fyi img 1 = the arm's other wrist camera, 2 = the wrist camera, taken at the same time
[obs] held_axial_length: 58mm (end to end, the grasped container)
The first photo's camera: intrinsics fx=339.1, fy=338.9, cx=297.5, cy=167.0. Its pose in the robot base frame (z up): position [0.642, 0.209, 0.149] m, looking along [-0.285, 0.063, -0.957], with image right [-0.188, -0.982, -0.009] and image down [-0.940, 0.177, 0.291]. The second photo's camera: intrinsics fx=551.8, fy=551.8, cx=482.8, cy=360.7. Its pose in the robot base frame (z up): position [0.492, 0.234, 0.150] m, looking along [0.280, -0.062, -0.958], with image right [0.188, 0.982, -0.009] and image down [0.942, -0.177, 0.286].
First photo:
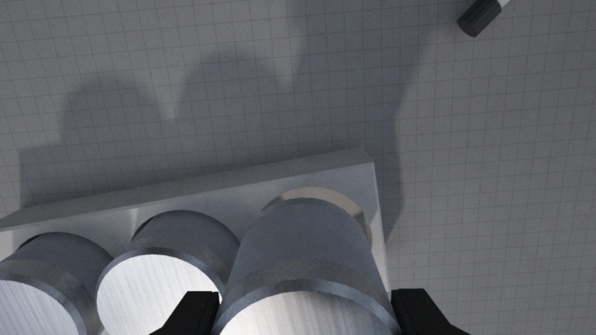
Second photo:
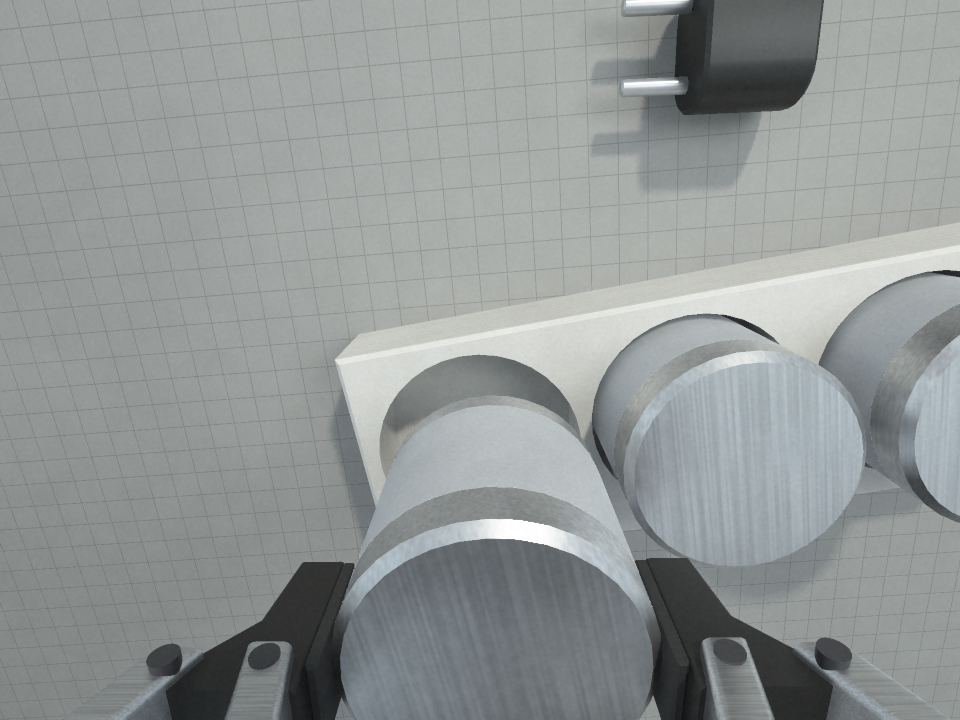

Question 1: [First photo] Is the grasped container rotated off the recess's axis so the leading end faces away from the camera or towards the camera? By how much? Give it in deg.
0°

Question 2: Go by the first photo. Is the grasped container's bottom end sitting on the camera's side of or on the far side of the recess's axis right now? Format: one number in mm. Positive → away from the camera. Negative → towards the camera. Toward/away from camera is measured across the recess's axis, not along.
-3.7

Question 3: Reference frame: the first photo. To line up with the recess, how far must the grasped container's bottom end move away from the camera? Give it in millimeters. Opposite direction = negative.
+3.7

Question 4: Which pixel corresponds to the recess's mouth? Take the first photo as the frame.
x=311, y=244

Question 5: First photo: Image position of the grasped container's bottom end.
x=304, y=254

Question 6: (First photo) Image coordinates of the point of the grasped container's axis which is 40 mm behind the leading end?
x=305, y=322

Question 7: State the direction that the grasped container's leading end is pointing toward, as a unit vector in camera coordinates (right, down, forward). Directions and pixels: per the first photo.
[0.01, -0.29, 0.96]

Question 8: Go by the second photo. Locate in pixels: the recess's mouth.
x=480, y=451

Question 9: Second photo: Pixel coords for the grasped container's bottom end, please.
x=493, y=490

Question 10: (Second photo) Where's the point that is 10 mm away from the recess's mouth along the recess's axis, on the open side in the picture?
x=479, y=468

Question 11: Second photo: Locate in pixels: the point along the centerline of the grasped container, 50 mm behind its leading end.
x=495, y=636

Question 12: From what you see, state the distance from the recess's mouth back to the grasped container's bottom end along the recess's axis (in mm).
15.3 mm

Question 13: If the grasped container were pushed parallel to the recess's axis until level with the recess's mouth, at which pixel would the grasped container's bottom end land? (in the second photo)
x=492, y=463

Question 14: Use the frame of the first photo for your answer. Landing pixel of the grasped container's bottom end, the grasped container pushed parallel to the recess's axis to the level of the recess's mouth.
x=303, y=237
